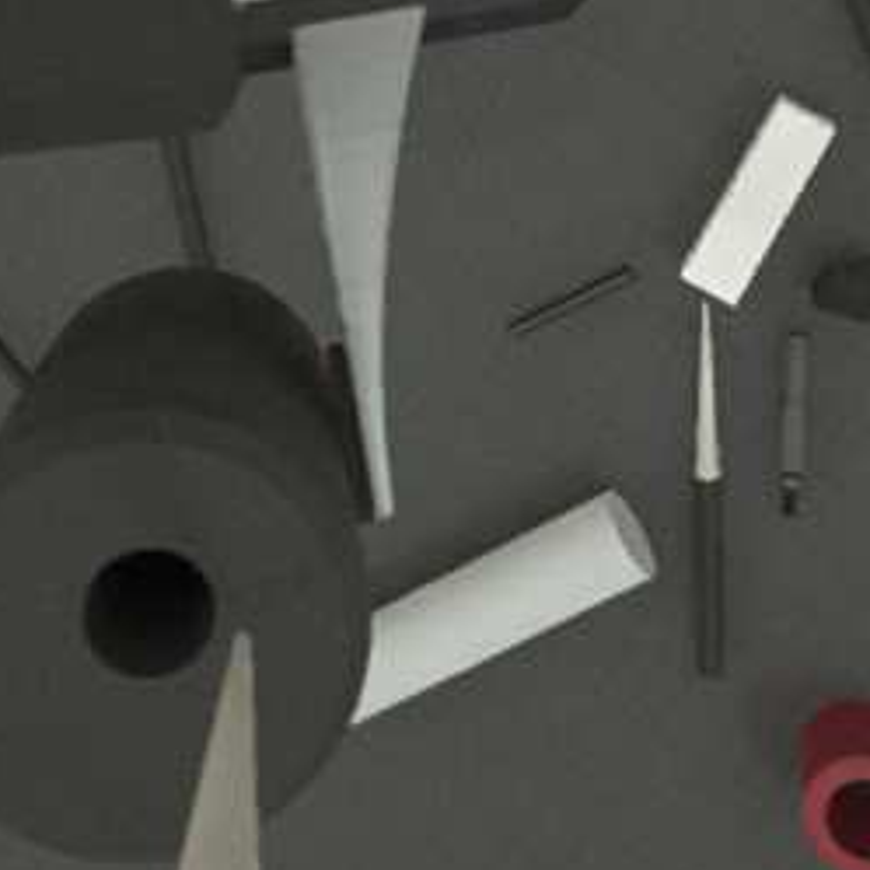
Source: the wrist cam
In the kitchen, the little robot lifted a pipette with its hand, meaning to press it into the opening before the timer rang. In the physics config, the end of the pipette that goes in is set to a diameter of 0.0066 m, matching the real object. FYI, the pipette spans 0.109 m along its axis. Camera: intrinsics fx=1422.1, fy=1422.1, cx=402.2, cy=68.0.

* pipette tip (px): (242, 639)
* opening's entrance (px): (149, 613)
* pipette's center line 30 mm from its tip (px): (224, 813)
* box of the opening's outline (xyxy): [81, 548, 216, 678]
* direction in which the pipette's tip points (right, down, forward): [-0.07, -0.02, 1.00]
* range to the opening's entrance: 14.7 cm
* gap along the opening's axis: 4.0 mm
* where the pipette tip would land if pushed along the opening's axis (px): (243, 621)

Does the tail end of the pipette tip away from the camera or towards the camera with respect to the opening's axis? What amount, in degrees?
towards, 1.3°

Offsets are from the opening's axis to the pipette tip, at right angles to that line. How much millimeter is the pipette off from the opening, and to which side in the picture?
9.0 mm to the right

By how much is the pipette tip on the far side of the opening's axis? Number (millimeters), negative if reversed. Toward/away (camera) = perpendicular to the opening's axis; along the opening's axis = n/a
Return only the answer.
0.1
